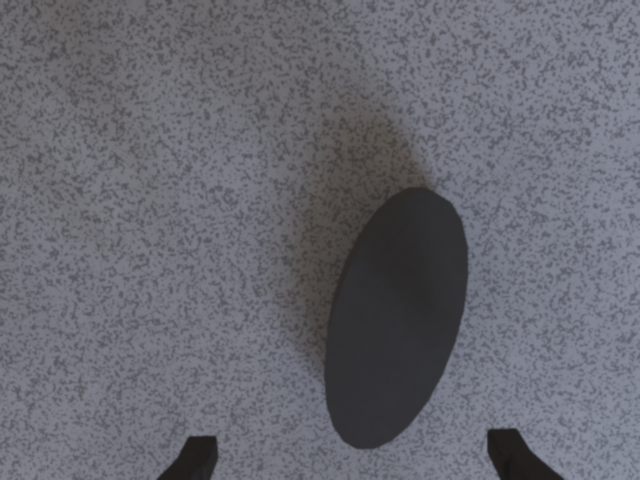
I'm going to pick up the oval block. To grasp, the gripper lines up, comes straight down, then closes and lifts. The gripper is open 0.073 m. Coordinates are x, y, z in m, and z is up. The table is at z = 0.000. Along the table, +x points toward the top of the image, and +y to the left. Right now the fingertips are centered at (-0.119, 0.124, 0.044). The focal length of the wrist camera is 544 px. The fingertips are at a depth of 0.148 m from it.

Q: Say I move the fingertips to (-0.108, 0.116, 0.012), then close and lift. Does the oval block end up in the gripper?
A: Yes.

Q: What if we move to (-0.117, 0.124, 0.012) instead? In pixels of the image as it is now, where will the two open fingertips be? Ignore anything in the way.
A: (239, 388) and (460, 382)

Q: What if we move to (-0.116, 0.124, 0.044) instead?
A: (217, 436) and (487, 430)

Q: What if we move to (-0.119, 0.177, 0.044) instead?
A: (31, 443) and (292, 437)

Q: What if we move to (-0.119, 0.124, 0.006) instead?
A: (242, 386) and (456, 380)

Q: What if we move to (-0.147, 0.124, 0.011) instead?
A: (241, 468) and (456, 464)

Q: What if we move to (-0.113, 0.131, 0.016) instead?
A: (215, 380) and (442, 374)
